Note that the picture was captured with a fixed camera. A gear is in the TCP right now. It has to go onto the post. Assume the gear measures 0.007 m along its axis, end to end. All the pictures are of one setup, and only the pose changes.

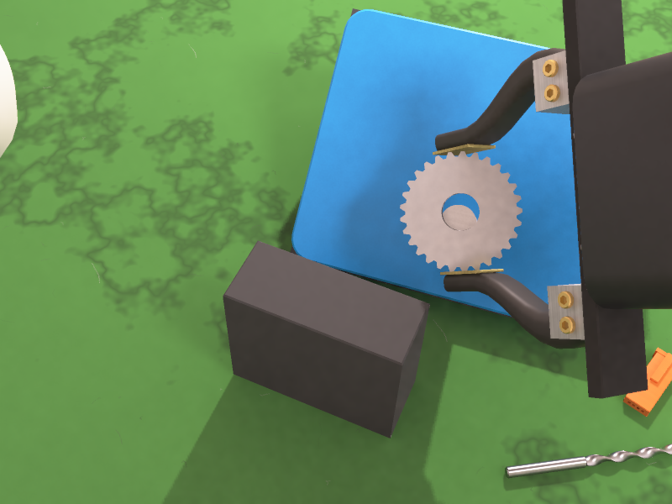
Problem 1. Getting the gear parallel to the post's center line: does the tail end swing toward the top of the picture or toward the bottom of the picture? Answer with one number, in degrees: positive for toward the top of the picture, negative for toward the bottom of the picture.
2
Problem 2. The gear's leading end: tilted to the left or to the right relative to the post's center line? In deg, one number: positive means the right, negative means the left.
0
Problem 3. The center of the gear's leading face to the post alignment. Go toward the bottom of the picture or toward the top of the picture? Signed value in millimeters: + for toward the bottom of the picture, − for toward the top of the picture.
4
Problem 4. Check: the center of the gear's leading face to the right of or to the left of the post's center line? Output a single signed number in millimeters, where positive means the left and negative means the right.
-1
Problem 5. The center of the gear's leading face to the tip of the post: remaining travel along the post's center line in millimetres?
Unclear when looking along the axis: probably 0 to 14 mm. A side view would help.

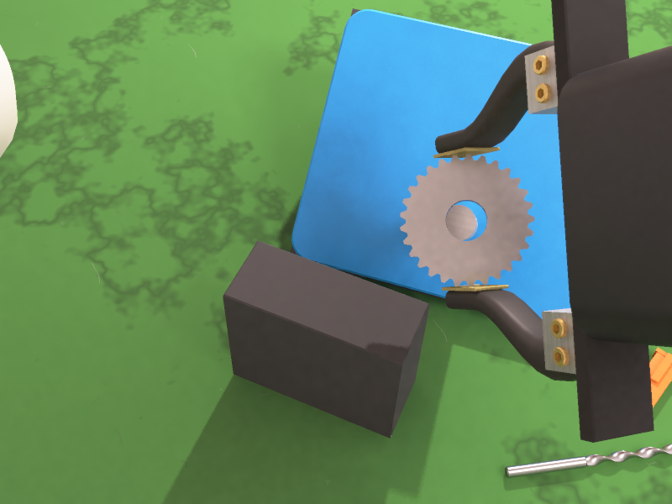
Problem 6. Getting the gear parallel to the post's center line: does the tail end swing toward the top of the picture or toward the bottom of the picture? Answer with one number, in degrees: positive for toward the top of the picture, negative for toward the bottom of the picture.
-1
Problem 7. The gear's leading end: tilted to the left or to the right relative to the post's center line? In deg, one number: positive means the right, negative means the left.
-2
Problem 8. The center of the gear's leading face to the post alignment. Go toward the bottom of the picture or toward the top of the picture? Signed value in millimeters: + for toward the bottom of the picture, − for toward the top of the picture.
0
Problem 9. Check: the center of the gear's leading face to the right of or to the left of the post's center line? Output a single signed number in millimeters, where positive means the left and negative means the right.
-4
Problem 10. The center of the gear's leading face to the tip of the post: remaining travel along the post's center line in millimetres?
Unclear when looking along the axis: probably 7 to 42 mm. A side view would help.

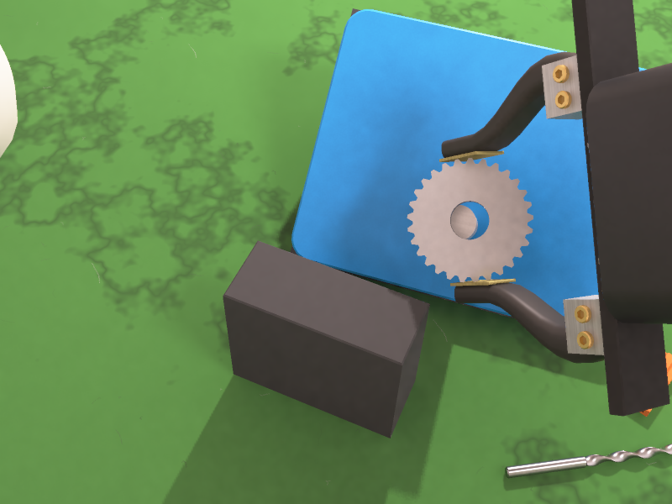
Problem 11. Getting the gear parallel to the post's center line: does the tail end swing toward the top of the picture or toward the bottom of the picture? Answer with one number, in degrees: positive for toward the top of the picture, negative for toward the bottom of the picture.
0
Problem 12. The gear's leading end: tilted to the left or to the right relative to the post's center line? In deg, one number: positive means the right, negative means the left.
0
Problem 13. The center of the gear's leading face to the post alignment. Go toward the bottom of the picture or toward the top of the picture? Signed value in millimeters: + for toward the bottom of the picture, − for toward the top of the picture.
1
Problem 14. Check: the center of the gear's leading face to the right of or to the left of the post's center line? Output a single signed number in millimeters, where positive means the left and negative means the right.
-5
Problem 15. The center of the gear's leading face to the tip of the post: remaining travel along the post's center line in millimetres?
Unclear when looking along the axis: probably 0 to 22 mm. A side view would help.

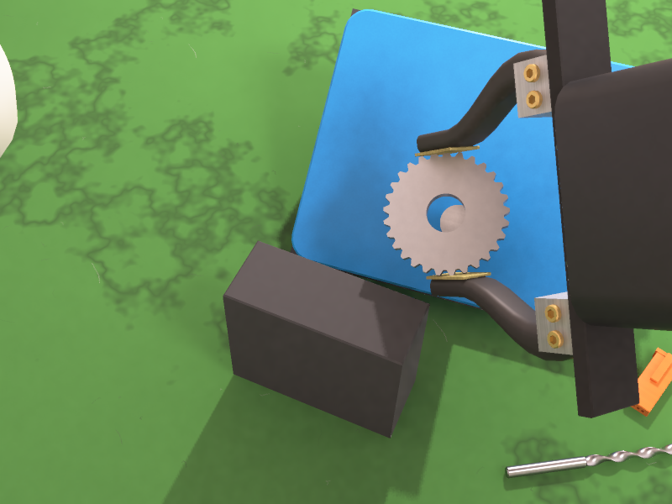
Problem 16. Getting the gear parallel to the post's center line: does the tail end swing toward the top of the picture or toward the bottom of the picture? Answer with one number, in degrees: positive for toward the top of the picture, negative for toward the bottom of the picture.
-5
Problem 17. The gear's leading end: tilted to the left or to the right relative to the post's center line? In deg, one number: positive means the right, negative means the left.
-1
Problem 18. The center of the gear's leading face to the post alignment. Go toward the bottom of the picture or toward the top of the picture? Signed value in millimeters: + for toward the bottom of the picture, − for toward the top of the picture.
2
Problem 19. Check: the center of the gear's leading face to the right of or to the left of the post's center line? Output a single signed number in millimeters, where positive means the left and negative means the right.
4
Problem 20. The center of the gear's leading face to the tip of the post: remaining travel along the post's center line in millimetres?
Unclear when looking along the axis: probably 0 to 26 mm. A side view would help.

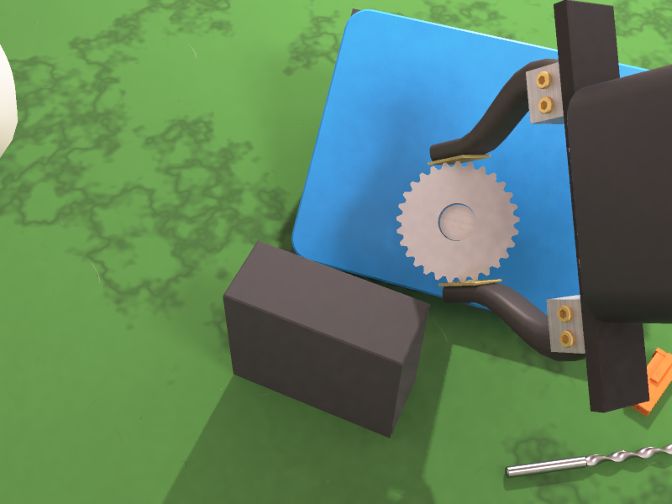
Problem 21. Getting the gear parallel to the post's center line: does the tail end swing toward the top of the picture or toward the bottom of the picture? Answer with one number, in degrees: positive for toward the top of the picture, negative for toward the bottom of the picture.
0
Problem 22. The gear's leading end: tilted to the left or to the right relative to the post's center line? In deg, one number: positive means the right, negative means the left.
0
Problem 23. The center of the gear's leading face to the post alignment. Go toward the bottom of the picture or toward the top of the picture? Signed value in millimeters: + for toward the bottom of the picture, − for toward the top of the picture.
0
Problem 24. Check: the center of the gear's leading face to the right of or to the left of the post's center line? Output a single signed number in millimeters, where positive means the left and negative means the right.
0
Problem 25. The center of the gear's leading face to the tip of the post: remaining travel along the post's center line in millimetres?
Unclear when looking along the axis: probably 0 to 15 mm. A side view would help.

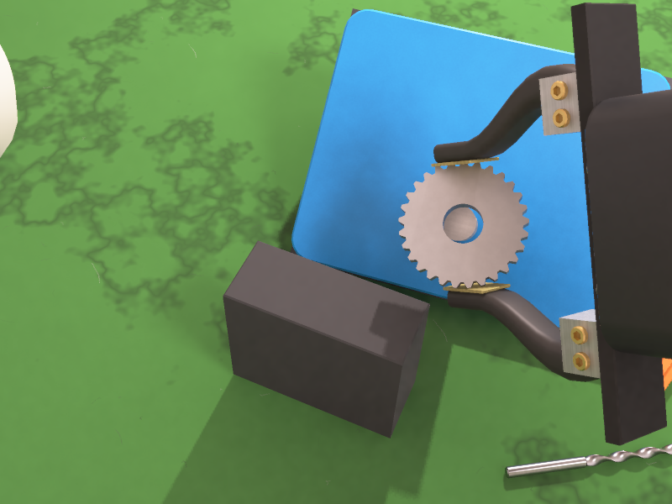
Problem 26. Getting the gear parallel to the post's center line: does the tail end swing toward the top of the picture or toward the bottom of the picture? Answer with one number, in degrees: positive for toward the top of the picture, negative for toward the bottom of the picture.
-8
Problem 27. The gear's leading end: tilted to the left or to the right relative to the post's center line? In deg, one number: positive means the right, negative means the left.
0
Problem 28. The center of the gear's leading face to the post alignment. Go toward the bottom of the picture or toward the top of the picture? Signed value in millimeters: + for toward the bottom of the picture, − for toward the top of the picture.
-2
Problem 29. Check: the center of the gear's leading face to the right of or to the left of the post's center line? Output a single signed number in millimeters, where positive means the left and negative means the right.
-3
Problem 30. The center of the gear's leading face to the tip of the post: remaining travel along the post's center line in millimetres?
Unclear when looking along the axis: probably 0 to 34 mm. A side view would help.

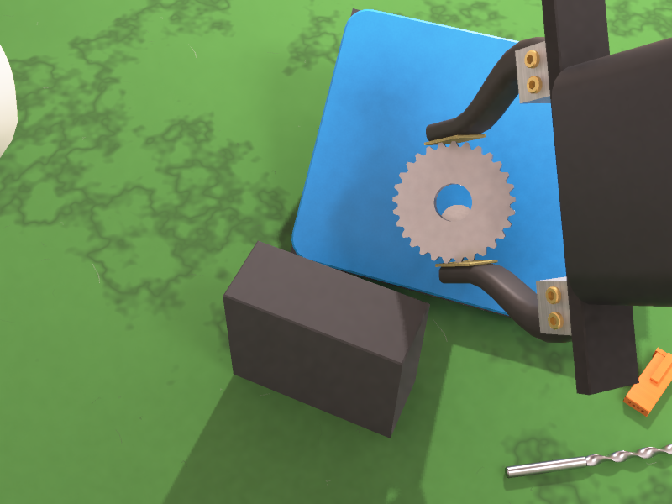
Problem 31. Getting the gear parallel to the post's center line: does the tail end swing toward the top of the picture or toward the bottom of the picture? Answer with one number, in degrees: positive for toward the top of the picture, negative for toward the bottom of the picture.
2
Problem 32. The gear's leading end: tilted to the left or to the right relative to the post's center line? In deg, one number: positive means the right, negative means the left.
3
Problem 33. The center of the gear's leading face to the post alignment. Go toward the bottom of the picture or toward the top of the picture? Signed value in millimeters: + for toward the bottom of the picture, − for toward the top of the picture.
7
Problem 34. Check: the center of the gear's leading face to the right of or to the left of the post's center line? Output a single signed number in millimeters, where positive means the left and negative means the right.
1
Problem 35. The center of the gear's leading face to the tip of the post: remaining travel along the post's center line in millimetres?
Unclear when looking along the axis: probably 0 to 17 mm. A side view would help.

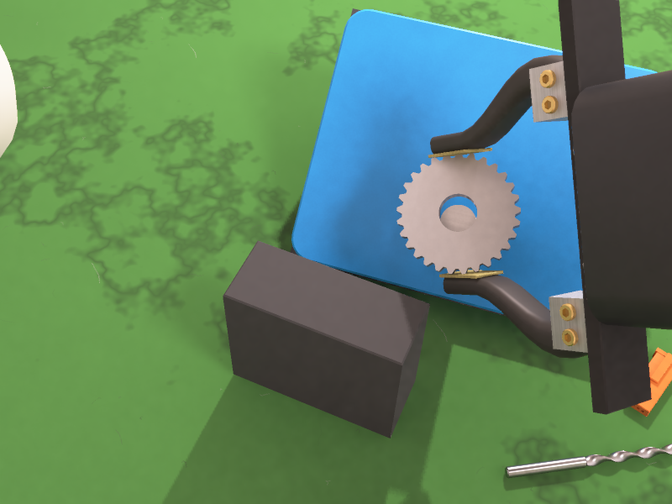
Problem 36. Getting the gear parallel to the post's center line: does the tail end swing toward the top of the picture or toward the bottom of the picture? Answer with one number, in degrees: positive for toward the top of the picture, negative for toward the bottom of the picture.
-6
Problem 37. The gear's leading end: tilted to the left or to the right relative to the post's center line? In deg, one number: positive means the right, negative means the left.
1
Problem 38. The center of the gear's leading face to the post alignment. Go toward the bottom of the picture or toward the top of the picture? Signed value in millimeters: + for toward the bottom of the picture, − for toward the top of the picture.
3
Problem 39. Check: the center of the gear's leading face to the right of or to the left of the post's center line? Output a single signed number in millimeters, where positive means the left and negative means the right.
0
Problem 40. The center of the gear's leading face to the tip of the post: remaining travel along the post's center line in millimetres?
Unclear when looking along the axis: probably 0 to 19 mm. A side view would help.
